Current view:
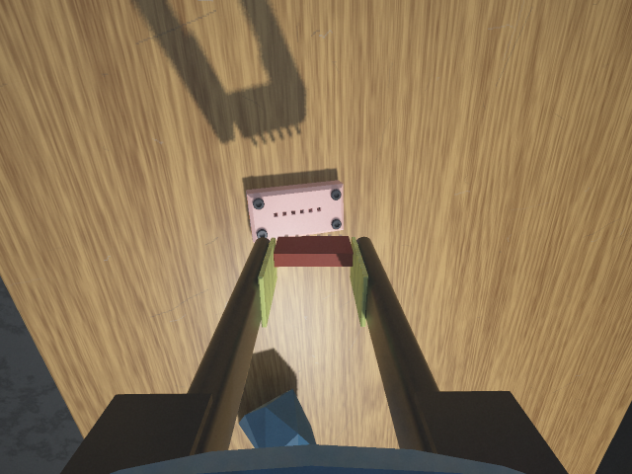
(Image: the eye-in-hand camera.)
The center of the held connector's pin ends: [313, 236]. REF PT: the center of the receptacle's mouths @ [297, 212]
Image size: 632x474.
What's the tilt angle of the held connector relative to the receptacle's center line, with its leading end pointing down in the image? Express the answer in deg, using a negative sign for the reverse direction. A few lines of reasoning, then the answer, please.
Leading end at [313, 236]
20 mm back along its center line: [313, 253]
If it were straight, that would be at [325, 254]
The difference has a component of 1.7 px up in the image
At about 2.15 px/mm, that's 1.7 / 2.15 = 0.8 mm
Its tail end leans asin(0.8 / 20) = 2° that way, so its leading end points down in the image
So: 2
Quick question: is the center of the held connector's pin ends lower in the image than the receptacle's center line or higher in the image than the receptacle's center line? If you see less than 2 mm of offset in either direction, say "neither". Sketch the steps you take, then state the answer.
Leading end at [313, 236], receptacle at [297, 212]
Gap along the axis ≈ 36.4 mm
Pushed straight in, it lands at [297, 211]
Its miss has a component of 0.2 px up in the image
Scale that way ≈ 1.65 px/mm
Offset = 0.2 / 1.65 = 0.1 mm
So: neither
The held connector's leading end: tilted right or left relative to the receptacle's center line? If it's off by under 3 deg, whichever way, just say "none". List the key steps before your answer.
Leading end at [313, 236]
20 mm back along its center line: [313, 253]
If it were straight, that would be at [325, 254]
The difference has a component of 11.7 px left
At about 2.33 px/mm, that's 11.7 / 2.33 = 5.0 mm
Its tail end leans asin(5.0 / 20) = 14° that way, so its leading end points right
So: right
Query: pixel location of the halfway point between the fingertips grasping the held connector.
[313, 257]
